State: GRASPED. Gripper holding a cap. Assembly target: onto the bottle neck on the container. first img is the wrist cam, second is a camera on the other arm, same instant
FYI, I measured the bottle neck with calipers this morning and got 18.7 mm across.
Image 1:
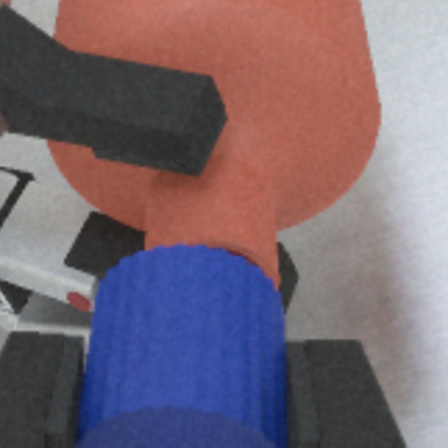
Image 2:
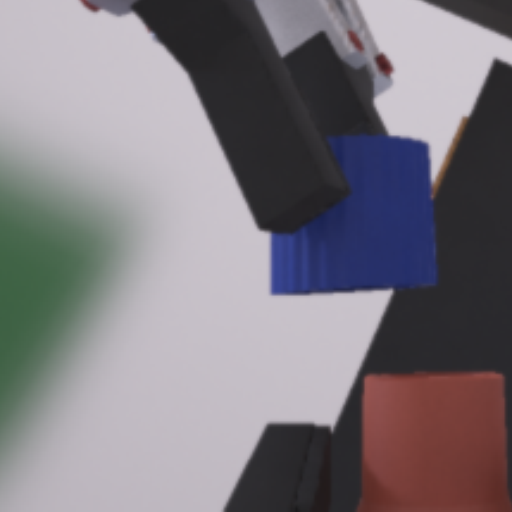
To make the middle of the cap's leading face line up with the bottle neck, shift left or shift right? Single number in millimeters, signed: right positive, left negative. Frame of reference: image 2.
10.9
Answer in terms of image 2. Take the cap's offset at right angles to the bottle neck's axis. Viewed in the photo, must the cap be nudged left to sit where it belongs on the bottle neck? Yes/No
No
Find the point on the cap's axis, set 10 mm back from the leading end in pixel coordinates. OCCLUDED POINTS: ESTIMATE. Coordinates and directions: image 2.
x=352, y=215
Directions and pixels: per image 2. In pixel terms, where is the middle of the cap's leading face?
x=354, y=289
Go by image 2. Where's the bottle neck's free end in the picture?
x=433, y=374
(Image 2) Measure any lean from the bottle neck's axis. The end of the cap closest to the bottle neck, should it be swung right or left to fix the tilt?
It should be swung left.
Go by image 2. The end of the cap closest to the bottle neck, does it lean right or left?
It leans right.
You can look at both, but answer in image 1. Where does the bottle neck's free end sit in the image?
x=211, y=284
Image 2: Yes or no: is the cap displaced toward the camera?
No
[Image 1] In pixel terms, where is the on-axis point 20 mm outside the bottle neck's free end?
x=211, y=435
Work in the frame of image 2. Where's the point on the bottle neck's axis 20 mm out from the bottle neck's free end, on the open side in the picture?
x=432, y=220
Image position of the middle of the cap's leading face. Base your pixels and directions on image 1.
x=189, y=308
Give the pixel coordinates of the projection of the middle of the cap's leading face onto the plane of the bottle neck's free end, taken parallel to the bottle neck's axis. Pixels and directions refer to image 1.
x=190, y=232
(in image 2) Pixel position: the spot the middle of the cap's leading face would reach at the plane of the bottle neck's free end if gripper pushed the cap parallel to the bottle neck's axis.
x=352, y=375
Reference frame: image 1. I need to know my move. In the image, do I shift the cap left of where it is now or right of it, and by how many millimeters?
Right of it, 2.8 mm
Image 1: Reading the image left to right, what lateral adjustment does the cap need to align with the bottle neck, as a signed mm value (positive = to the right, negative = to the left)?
+2.8 mm
